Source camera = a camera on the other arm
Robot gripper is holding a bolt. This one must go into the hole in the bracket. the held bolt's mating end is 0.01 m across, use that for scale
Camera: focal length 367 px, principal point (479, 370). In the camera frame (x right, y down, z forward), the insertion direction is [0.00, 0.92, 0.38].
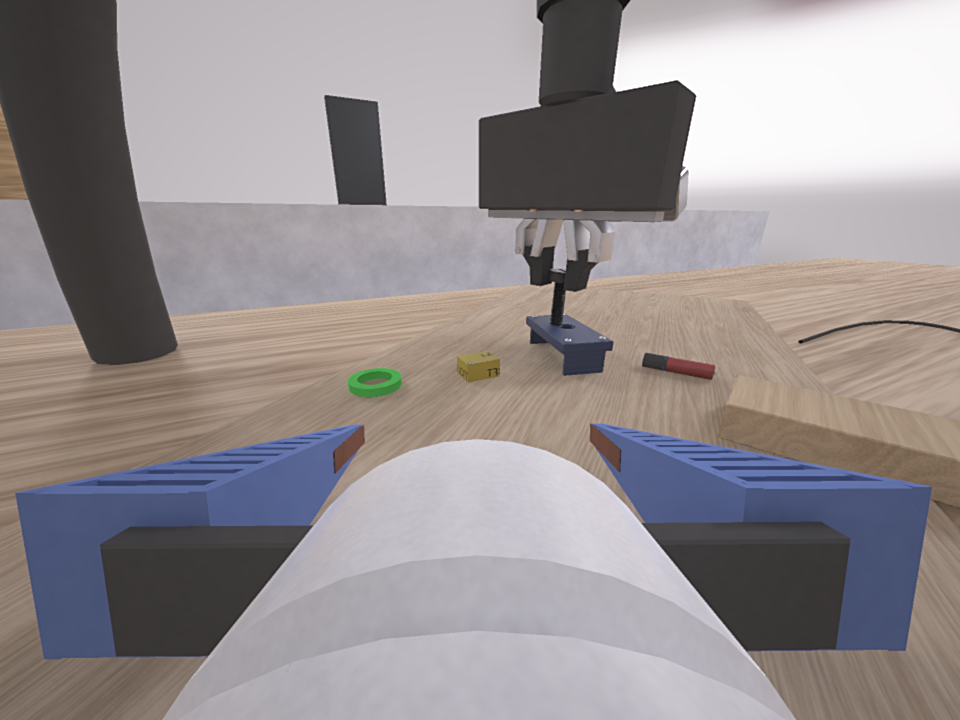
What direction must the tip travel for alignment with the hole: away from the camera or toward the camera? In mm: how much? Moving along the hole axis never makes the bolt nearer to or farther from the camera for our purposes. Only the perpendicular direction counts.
Hard to tell from this view: probably between 11.0 mm toward and 1.0 mm away. A closer look or another angle would help.
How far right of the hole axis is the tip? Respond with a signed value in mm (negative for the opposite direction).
-8.1
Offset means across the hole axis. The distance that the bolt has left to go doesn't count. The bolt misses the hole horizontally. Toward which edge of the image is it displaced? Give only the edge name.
left
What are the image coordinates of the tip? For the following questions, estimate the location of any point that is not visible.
(555, 324)
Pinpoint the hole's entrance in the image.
(566, 326)
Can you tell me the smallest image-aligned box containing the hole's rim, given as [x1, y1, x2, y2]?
[559, 324, 573, 328]
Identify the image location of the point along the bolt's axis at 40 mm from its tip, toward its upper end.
(562, 271)
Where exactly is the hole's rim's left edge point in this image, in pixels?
(559, 325)
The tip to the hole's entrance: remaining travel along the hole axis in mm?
0.3 mm
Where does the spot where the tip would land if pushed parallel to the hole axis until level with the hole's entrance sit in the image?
(555, 324)
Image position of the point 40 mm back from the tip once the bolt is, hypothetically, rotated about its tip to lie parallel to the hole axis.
(560, 271)
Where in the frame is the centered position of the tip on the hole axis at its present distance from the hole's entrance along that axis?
(566, 326)
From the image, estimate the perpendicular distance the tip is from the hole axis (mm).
8.6 mm
